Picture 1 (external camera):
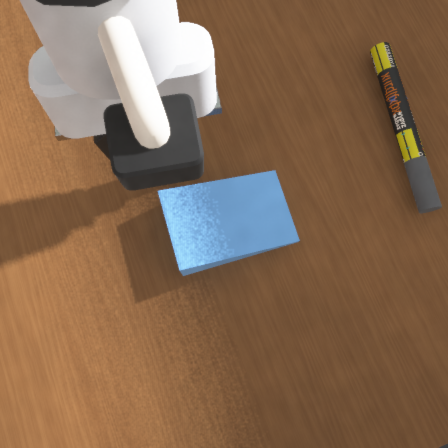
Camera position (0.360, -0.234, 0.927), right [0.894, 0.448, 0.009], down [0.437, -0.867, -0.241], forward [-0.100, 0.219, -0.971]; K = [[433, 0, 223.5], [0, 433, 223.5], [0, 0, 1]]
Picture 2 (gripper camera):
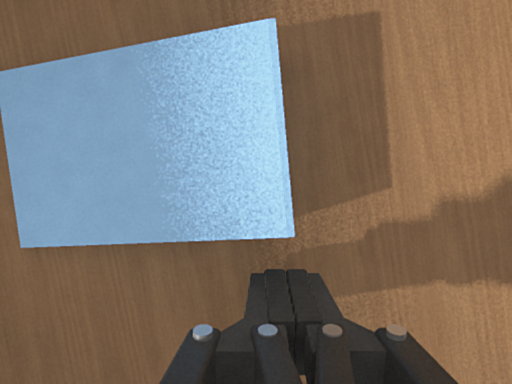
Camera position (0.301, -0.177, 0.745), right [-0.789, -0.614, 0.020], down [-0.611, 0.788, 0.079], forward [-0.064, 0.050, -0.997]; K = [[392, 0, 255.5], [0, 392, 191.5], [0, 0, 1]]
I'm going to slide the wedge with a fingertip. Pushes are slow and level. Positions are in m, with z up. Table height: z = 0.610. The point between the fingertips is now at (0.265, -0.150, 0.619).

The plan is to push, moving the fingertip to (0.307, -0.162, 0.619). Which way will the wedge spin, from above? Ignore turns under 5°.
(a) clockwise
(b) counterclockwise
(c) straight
c

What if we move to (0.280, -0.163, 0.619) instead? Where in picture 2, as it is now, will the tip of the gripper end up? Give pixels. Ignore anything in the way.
(271, 235)

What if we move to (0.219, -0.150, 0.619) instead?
(392, 373)
